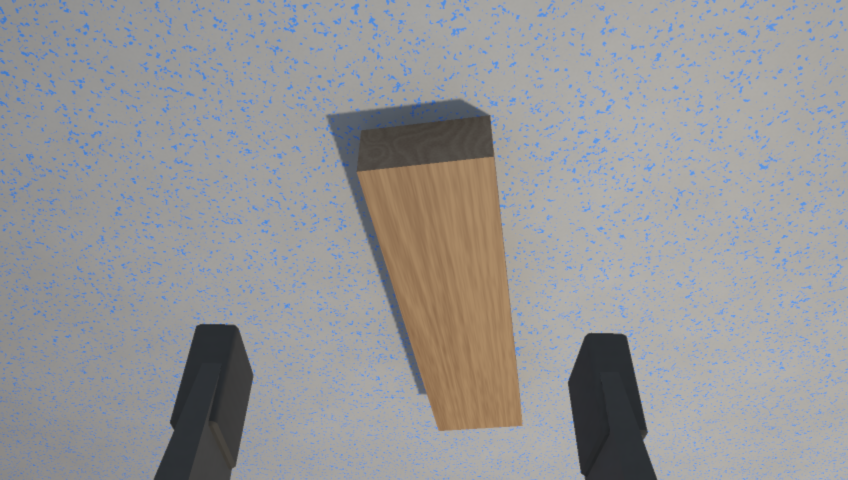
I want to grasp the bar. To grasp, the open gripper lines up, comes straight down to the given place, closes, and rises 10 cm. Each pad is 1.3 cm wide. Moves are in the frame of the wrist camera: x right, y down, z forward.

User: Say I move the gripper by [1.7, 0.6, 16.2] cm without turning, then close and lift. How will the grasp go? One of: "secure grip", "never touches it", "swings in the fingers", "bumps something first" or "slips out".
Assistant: secure grip
